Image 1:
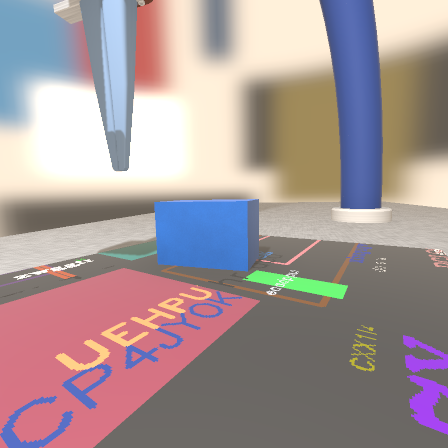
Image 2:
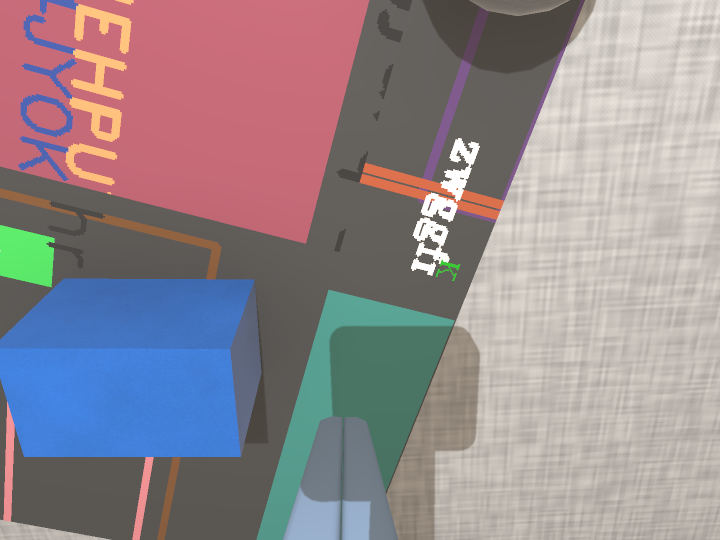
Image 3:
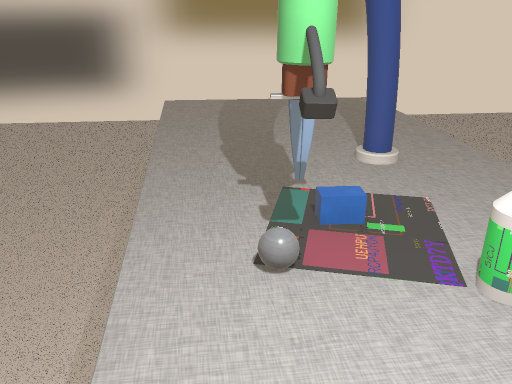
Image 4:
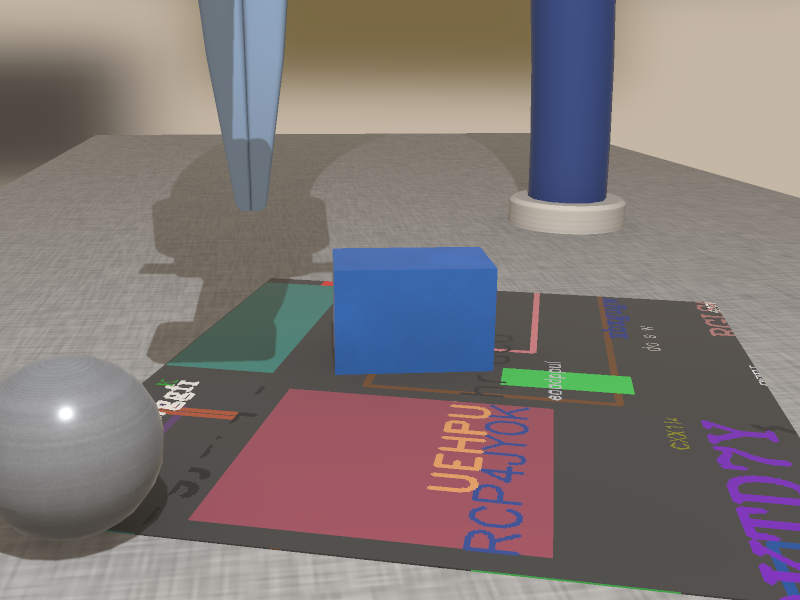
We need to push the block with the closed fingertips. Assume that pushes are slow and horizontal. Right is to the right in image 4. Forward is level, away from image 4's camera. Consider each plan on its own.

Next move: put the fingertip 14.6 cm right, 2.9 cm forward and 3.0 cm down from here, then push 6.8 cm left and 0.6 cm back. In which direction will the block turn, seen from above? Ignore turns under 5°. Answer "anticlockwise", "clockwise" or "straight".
straight

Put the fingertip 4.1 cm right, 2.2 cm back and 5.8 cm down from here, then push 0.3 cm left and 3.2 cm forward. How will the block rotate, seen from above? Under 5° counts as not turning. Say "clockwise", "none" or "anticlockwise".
clockwise

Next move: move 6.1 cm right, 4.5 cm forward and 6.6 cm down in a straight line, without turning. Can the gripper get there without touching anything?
No.

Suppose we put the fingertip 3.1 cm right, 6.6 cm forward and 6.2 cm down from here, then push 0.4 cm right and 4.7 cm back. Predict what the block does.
It slides, and turns counterclockwise by about 25° (seen from above).

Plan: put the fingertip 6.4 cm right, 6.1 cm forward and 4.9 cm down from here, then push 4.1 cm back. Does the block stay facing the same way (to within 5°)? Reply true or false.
true

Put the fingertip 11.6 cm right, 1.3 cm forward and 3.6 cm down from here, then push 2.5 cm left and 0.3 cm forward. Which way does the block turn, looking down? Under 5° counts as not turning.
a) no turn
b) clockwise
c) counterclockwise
a

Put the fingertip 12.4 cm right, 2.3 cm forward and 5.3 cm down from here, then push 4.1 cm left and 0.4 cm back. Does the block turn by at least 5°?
No.

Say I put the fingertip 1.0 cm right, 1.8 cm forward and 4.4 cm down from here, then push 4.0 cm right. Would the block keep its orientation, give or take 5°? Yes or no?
Yes

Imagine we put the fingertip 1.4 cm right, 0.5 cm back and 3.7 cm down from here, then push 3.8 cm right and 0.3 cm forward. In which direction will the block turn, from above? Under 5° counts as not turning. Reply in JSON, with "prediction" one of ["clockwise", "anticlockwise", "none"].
{"prediction": "anticlockwise"}

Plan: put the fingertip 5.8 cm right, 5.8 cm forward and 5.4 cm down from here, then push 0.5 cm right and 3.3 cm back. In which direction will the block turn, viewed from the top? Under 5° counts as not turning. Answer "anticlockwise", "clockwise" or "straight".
straight
